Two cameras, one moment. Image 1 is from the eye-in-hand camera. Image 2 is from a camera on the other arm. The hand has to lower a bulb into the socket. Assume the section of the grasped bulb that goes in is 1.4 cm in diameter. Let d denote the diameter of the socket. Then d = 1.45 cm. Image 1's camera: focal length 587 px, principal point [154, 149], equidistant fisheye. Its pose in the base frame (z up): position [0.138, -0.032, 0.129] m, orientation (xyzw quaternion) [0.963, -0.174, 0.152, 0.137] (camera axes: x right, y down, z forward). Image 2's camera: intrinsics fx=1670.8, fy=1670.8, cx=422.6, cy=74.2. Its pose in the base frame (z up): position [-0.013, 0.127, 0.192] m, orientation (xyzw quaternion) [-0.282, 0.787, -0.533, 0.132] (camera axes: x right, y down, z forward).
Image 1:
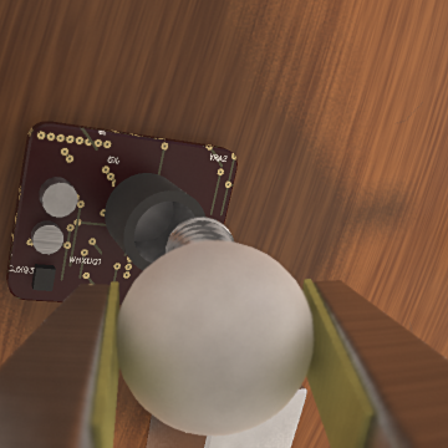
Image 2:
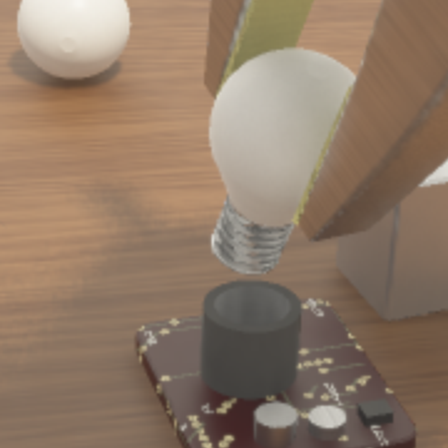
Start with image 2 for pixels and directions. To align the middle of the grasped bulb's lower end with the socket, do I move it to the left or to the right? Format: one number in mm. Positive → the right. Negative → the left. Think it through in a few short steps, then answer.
Leading end at [244, 250], socket at [252, 305]
Gap along the axis ≈ 10.8 mm
Pushed straight in, it lands at [241, 298]
Its miss has a component of 11.1 px to the left
Scale that way ≈ 5.18 px/mm
Offset = 11.1 / 5.18 = 2.1 mm
Answer: 2.1
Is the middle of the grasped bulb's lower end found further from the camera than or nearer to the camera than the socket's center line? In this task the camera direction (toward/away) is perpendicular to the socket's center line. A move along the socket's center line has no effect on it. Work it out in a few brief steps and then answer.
Image 2: leading end at [244, 250], socket at [252, 305]
Image 1: leading end at [200, 246], socket at [166, 233]
Let g be the gap along the axis, d the offset away from image 2's camera, and s the offset to the right in image 2
s ≈ -2.1 mm
In image 2 it looks 10.4 mm out along the axis: 0.85 g + 0.53 d = 10.4
In image 1 it looks 6.8 mm out along the axis: 0.49 g + 0.84 d + 0.22 s = 6.8
Solving: g = 10.8 mm, d = 2.4 mm
Answer: Further
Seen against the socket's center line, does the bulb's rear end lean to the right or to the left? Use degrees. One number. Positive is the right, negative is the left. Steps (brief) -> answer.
Leading end at [244, 250]
30 mm back along its center line: [290, 138]
If it were straight, that would be at [252, 108]
The difference has a component of 39.2 px to the right
At about 5.48 px/mm, that's 39.2 / 5.48 = 7.2 mm
Its rear end leans asin(7.2 / 30) = 14° that way, so its leading end points to the left
Answer: 14
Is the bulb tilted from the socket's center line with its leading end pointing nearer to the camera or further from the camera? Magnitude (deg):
15 deg further
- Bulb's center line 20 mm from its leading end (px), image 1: [208, 298]
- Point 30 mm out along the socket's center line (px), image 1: [229, 292]
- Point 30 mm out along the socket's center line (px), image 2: [260, 167]
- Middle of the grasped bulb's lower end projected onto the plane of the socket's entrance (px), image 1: [179, 229]
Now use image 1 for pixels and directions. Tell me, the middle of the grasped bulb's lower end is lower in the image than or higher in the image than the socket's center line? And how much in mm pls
0.6 mm higher
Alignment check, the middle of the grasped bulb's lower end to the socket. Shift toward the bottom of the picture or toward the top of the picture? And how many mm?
0.6 mm down
